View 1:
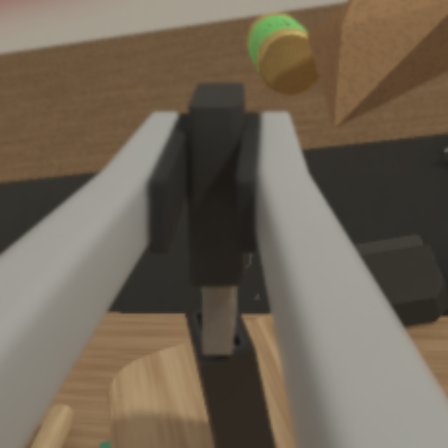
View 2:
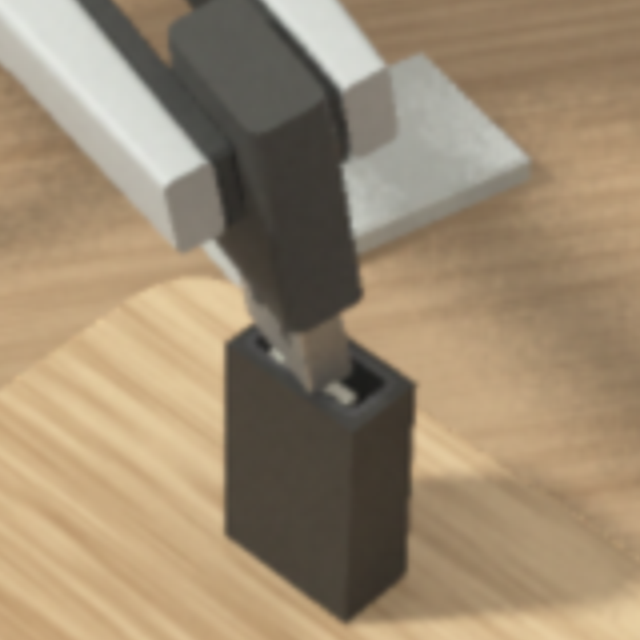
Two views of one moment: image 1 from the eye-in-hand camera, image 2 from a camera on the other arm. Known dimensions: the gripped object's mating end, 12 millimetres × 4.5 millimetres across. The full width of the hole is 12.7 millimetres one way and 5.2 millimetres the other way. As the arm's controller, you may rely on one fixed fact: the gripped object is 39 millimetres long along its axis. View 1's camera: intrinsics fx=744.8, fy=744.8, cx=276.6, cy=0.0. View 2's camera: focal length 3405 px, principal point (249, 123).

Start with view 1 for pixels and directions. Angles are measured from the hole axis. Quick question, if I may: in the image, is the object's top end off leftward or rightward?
It is off 10.6° rightward.

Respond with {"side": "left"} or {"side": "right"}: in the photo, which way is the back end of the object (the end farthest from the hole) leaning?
{"side": "right"}

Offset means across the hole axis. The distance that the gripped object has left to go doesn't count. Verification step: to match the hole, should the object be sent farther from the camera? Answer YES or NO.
YES

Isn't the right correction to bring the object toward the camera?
No

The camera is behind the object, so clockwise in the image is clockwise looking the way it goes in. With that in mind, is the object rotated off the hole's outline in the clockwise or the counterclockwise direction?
It's rotated off in the clockwise direction.

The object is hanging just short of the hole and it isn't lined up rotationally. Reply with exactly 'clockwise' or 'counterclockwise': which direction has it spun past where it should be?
clockwise
